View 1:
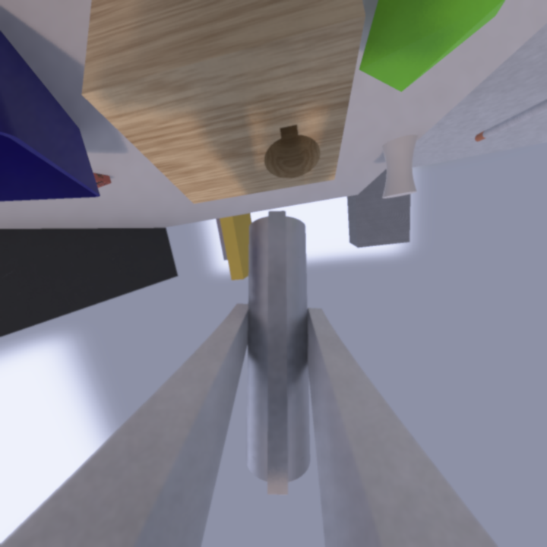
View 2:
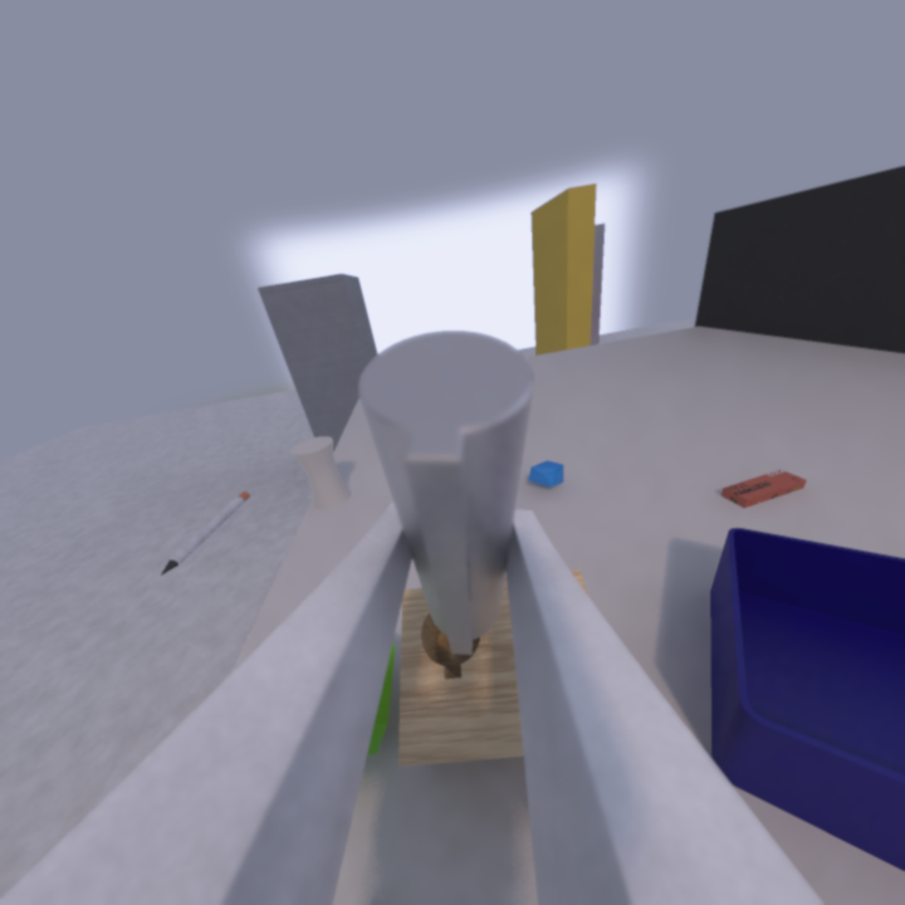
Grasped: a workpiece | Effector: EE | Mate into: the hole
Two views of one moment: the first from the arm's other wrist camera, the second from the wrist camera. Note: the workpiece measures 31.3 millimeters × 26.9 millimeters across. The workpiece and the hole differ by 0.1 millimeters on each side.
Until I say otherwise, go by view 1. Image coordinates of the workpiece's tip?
(277,227)

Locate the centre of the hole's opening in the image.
(292,159)

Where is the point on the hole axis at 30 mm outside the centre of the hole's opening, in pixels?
(298,216)

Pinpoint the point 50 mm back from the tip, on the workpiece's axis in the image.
(277,333)

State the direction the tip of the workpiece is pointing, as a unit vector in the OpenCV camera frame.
[0.00, -0.99, 0.11]

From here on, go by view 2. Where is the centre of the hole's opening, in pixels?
(450,632)

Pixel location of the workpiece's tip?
(464,602)

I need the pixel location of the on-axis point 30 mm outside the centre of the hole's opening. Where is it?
(439,615)

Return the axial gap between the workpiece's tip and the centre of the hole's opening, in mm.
32 mm

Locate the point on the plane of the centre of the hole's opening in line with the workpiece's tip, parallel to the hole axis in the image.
(472,622)

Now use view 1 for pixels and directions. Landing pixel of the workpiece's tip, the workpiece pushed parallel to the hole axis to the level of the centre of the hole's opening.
(272,167)

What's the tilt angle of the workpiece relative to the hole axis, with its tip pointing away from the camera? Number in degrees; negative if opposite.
-3.2

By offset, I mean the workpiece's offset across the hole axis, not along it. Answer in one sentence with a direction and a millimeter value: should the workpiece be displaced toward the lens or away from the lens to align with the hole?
It should be displaced 4 mm toward the lens.

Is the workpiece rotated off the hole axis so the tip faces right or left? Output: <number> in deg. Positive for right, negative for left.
4.7

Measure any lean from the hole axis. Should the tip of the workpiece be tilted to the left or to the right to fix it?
The tip should be tilted to the left.

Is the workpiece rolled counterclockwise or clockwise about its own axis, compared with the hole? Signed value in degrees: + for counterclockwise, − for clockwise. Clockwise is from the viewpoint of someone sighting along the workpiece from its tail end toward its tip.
-7.8

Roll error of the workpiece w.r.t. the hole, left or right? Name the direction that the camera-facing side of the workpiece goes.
right
